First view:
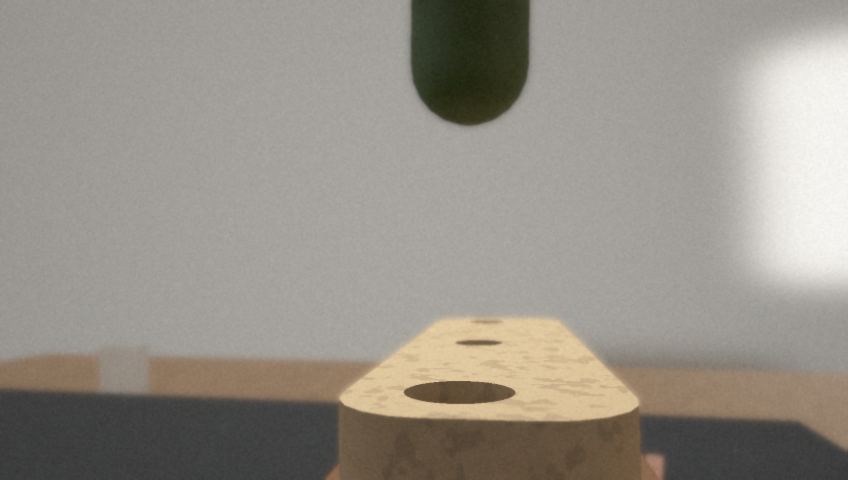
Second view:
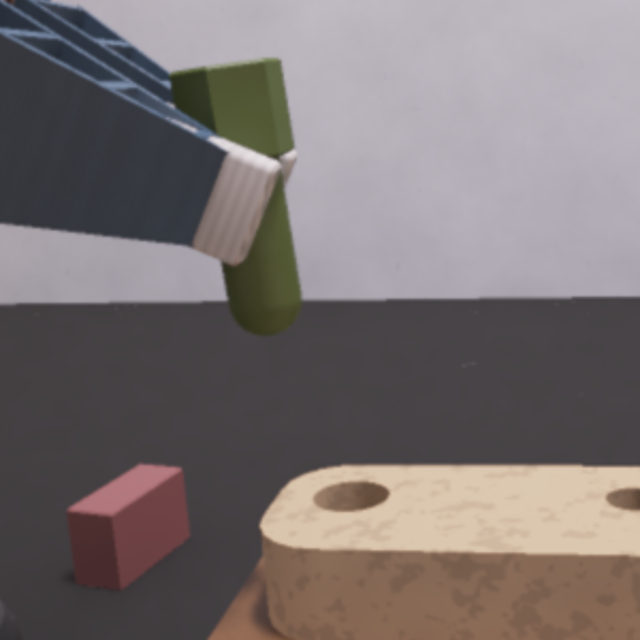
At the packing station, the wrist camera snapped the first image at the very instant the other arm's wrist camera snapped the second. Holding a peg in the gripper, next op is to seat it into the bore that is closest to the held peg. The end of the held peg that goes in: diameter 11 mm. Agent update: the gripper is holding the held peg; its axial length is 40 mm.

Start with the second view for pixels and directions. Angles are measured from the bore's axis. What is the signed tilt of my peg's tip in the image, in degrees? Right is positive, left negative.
4°
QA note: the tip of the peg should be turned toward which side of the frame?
Left
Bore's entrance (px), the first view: (459, 391)
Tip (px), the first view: (469, 124)
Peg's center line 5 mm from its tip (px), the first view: (469, 69)
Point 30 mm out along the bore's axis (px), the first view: (455, 114)
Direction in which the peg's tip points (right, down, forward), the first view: [-0.01, 1.00, 0.02]
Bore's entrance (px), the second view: (351, 495)
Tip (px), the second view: (271, 333)
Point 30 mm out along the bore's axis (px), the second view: (336, 305)
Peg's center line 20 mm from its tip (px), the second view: (248, 201)
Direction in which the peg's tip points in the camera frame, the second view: [0.14, 0.97, 0.20]
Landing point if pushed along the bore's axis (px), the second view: (286, 500)
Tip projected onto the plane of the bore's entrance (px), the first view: (473, 414)
